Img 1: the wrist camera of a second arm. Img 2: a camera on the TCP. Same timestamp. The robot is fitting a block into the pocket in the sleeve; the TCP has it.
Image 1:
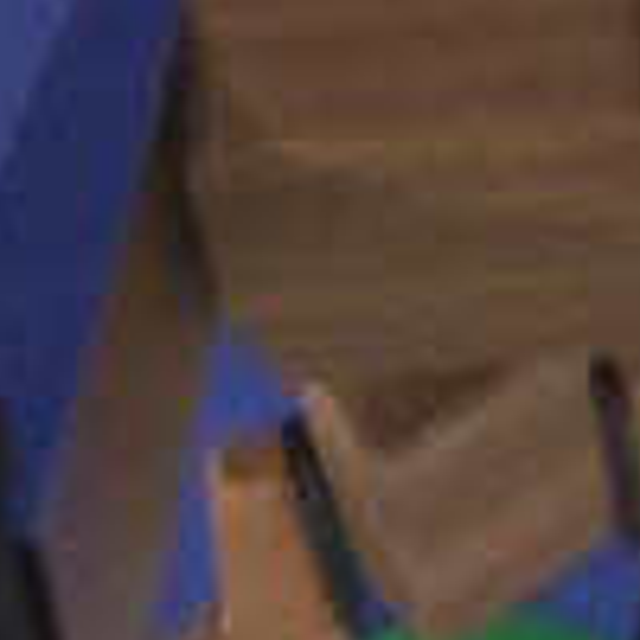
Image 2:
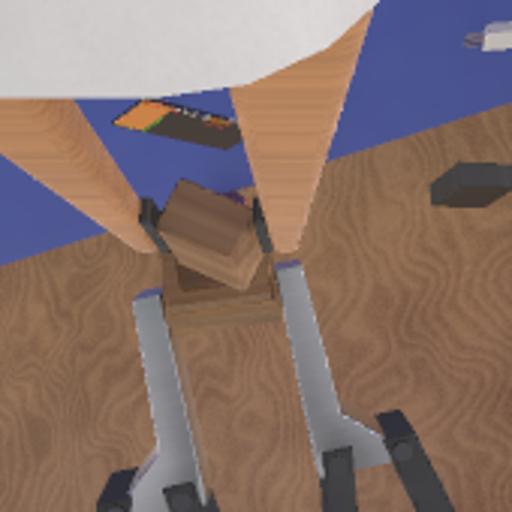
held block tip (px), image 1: x=435, y=342
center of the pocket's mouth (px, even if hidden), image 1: x=459, y=250
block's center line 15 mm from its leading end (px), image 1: x=467, y=469
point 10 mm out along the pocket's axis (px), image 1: x=473, y=341
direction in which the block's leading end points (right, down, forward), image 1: [0.01, -0.60, -0.80]
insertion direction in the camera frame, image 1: [0.06, -0.59, -0.80]
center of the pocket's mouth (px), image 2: x=214, y=261
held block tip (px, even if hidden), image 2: x=222, y=254
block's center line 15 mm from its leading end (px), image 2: x=212, y=233
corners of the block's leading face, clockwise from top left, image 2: x=201, y=220, x=264, y=248, x=243, y=289, x=181, y=261
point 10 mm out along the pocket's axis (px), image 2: x=210, y=247
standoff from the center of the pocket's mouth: 7.9 mm
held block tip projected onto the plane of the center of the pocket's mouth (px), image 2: x=225, y=265
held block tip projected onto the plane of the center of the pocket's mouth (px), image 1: x=422, y=270
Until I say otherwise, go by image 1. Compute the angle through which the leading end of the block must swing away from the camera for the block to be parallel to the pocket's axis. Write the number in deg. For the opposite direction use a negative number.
-1.0
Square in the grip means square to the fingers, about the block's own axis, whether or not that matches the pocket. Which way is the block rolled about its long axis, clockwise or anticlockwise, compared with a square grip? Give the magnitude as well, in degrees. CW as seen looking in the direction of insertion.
24.4 deg clockwise
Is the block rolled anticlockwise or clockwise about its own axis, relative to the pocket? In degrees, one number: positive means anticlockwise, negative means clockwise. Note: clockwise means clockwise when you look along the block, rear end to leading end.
-33.2
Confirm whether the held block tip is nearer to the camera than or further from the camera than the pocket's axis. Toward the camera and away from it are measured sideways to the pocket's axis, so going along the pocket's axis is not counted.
nearer
